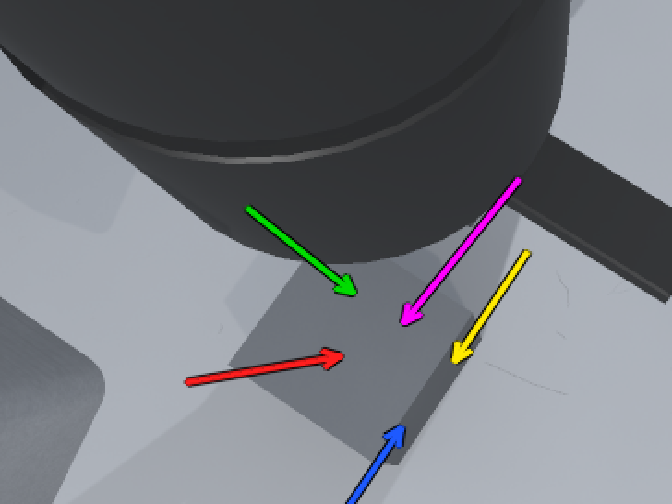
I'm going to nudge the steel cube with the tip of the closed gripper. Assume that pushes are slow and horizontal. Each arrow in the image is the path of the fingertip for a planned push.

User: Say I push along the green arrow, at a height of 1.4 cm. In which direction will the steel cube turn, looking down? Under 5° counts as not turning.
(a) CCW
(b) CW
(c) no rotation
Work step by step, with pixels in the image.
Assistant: The push goes from [248, 208] to [352, 292].
In the image, it goes mostly right.
The center of mass is at [366, 350]. Projected to the push's height, it's at [369, 353].
The push's line passes above the center of mass.
Pushing right, above the center of mass, turns it clockwise.
Answer: b
